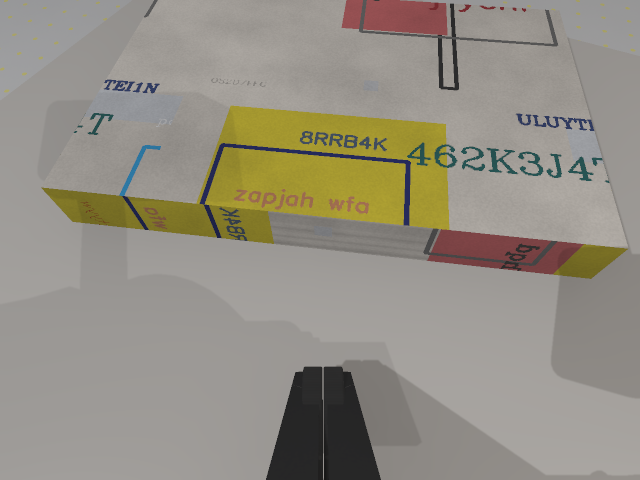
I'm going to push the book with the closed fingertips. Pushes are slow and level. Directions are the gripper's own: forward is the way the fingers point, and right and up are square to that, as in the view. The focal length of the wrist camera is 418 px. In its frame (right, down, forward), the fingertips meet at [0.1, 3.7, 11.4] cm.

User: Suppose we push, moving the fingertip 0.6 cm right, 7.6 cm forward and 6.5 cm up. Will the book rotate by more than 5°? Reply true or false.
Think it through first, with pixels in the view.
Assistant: The push goes from [323, 376] to [336, 118].
In the view, it goes mostly up.
The center of mass is at [339, 105]. Projected to the push's height, it's at [339, 97].
The push's line passes through the center of mass.
Pushing up, through the center of mass, slides it with almost no turn.
Answer: false
